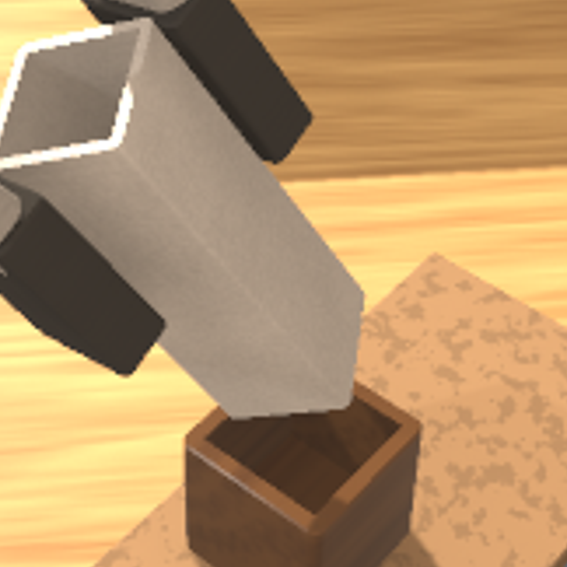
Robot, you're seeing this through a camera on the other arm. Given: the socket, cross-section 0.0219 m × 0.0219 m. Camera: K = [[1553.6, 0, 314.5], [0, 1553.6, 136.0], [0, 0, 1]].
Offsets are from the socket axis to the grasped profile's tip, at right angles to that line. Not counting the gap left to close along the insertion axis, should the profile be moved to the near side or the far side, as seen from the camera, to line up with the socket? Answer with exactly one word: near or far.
near
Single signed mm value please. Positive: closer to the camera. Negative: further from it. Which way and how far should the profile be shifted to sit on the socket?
1.0
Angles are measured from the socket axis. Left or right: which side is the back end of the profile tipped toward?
Left
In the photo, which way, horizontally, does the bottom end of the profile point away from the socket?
Right
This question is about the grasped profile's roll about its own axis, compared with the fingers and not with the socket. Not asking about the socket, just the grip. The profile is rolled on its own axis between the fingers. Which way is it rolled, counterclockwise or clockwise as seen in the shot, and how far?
Counterclockwise, 28°
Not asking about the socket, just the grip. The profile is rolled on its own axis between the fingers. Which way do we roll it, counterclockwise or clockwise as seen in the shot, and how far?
Clockwise, 28°
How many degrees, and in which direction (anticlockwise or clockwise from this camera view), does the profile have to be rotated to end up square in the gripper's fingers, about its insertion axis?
28°, clockwise
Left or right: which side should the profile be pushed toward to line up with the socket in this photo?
right
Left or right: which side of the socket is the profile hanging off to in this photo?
left
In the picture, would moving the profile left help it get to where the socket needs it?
No
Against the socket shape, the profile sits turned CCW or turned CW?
CCW
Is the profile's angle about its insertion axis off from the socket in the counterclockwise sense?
Yes.
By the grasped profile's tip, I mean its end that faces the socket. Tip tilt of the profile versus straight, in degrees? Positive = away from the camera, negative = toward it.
+10°
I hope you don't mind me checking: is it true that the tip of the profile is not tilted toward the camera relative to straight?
Yes
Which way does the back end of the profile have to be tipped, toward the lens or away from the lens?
Away from the lens
